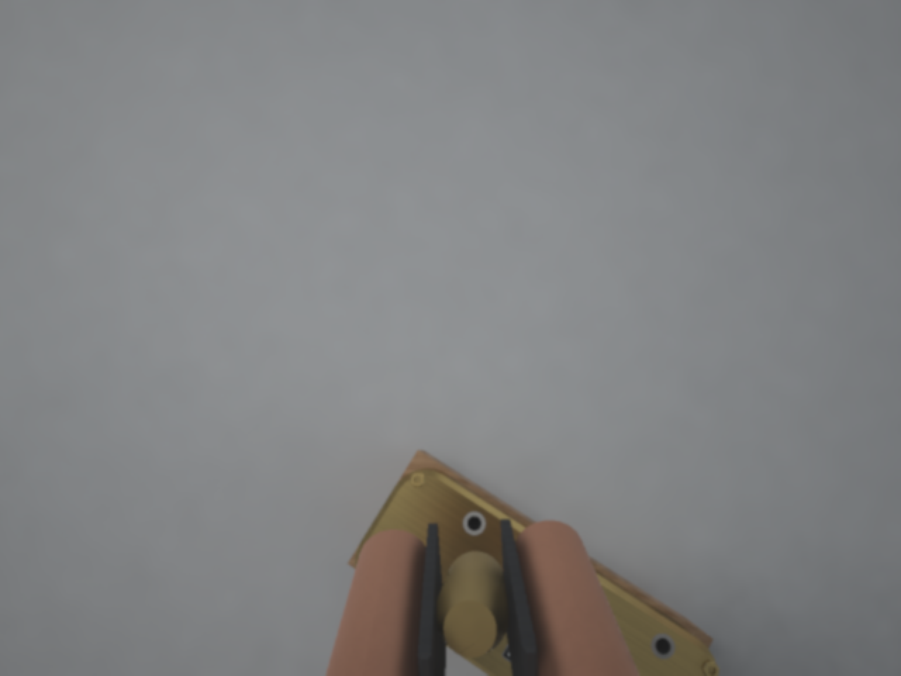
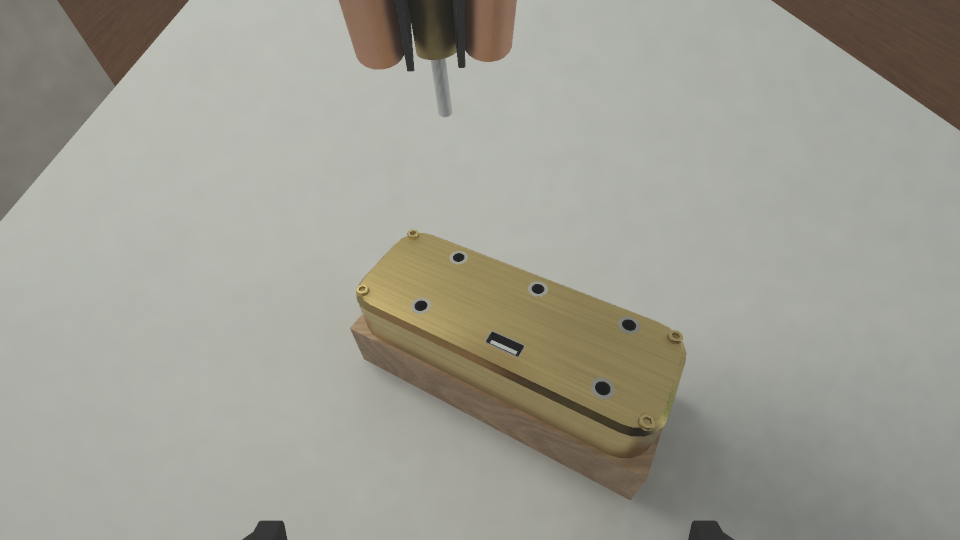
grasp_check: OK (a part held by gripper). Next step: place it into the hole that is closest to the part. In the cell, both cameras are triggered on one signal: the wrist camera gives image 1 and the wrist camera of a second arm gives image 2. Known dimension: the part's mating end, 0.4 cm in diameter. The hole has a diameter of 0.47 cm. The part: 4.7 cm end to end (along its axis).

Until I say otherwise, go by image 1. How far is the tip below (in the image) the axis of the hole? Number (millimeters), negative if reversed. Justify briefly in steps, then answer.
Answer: Tip at (478, 564), hole at (474, 523)
Gap along the axis ≈ 61.7 mm
Pushed straight in, it lands at (476, 526)
Its miss has a component of 3.4 px down in the image
Scale that way ≈ 3.24 px/mm
Offset = 3.4 / 3.24 = 1.0 mm
Answer: 1.0

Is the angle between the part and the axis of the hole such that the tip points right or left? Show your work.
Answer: Tip at (478, 564)
30 mm back along its center line: (474, 597)
If it were straight, that would be at (479, 601)
The difference has a component of 5.5 px left
At about 6.21 px/mm, that's 5.5 / 6.21 = 0.9 mm
Its rear end leans asin(0.9 / 30) = 2° that way, so its tip points right
Answer: Right

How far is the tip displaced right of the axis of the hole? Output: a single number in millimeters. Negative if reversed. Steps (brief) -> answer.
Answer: Tip at (478, 564), hole at (474, 523)
Gap along the axis ≈ 61.7 mm
Pushed straight in, it lands at (476, 526)
Its miss has a component of 2.5 px right
Scale that way ≈ 3.09 px/mm
Offset = 2.5 / 3.09 = 0.8 mm
Answer: 0.8
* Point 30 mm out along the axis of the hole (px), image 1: (474, 537)
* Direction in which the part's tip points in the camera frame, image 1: [0.07, 0.22, 0.97]
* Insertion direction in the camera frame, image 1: [0.04, 0.20, 0.98]
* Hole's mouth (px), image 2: (458, 257)
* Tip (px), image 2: (445, 115)
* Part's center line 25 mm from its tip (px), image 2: (432, 21)
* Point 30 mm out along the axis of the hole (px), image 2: (452, 198)
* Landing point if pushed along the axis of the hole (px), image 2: (460, 259)

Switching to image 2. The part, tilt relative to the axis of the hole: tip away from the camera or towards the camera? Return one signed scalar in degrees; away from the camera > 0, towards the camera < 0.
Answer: -1
